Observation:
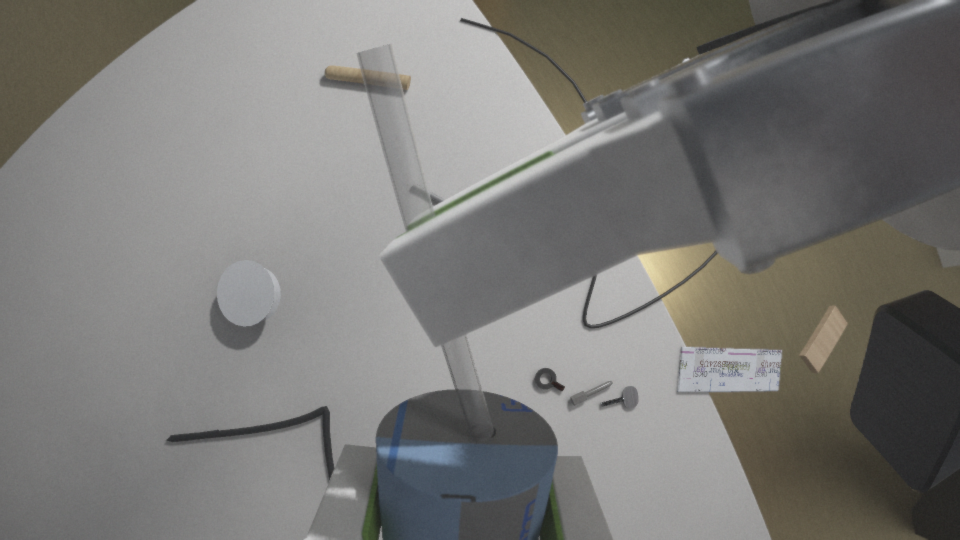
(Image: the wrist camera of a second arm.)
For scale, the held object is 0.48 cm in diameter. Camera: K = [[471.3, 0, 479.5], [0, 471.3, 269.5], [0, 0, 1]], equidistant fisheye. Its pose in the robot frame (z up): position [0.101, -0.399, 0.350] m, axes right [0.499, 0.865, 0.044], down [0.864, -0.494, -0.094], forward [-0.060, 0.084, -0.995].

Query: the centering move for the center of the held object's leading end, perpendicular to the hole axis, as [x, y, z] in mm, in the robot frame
[-0.4, 0.7, -1.6]
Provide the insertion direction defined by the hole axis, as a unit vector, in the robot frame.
[0.77, -0.51, -0.39]
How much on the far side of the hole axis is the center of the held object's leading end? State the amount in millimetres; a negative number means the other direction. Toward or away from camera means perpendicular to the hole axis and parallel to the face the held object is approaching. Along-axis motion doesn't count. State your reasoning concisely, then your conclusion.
Tip at (482, 432), hole at (483, 431)
Gap along the axis ≈ 1.0 mm
Pushed straight in, it lands at (481, 436)
Its miss has a component of 5.1 px toward the camera
Scale that way ≈ 2.87 px/mm
Offset = 5.1 / 2.87 = 1.8 mm
=> -1.8
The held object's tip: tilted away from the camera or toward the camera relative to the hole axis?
away
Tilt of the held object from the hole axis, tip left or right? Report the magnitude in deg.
right, 15°
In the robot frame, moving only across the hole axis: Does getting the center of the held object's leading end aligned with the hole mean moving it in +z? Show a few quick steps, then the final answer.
Move right ≈ 0.2 mm, along [0.58, 0.81, 0.07]
Move away from the camera ≈ 1.8 mm, along [-0.28, 0.28, -0.92]
z: 0.2 × 0.07 + 1.8 × -0.92 = -1.6 mm
=> no
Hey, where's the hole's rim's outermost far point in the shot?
(483, 423)
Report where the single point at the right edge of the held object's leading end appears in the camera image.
(493, 431)
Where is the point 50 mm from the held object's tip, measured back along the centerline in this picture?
(415, 204)
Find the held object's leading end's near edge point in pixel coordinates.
(481, 441)
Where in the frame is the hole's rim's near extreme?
(482, 438)
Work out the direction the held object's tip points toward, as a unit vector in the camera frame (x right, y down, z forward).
[0.20, 0.86, 0.48]
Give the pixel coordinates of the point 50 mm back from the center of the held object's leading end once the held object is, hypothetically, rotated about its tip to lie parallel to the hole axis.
(505, 183)
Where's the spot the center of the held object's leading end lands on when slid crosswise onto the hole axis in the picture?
(483, 427)
